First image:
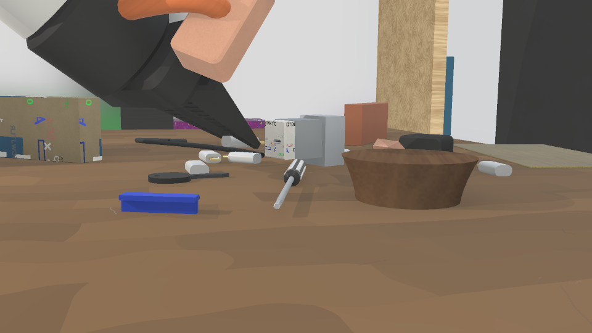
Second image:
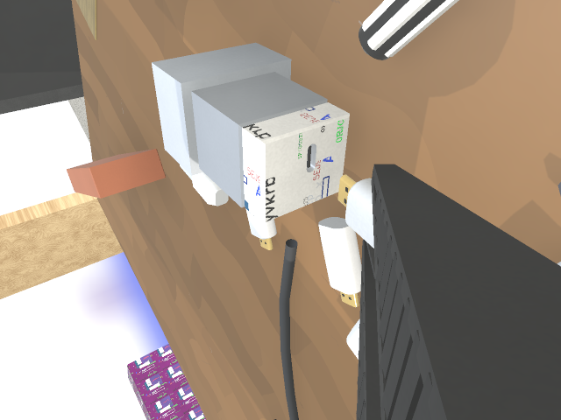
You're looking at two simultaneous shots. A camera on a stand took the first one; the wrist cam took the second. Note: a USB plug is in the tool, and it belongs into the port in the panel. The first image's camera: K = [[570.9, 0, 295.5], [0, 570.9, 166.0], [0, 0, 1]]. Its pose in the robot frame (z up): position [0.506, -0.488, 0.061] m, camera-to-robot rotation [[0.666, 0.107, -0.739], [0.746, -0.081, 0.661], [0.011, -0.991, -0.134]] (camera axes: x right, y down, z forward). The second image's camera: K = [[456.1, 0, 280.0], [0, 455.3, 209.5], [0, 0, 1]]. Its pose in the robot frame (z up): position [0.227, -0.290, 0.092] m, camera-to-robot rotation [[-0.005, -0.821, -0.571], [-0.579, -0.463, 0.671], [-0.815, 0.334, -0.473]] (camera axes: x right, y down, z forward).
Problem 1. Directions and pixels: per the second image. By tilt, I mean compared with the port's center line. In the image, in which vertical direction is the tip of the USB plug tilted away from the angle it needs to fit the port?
Up
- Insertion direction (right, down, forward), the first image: [0.77, -0.08, 0.63]
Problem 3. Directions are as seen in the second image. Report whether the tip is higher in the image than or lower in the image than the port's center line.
Lower
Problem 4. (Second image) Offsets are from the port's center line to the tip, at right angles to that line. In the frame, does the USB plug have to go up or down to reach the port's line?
It has to go up in the frame.
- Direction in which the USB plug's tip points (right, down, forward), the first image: [0.78, 0.01, 0.63]
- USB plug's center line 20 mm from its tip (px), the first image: (239, 141)
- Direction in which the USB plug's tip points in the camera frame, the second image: [-0.51, -0.53, 0.68]
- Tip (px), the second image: (342, 187)
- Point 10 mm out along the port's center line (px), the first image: (266, 142)
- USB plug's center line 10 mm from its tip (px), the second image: (366, 207)
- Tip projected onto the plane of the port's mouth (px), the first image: (274, 141)
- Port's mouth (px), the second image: (311, 158)
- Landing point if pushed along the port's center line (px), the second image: (312, 167)
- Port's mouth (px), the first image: (277, 141)
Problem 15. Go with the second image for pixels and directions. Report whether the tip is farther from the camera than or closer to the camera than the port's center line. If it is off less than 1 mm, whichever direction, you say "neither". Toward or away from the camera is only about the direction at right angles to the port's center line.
Farther
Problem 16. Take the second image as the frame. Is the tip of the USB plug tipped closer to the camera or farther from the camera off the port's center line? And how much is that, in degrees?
3° farther
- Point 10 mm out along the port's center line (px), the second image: (335, 174)
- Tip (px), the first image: (261, 142)
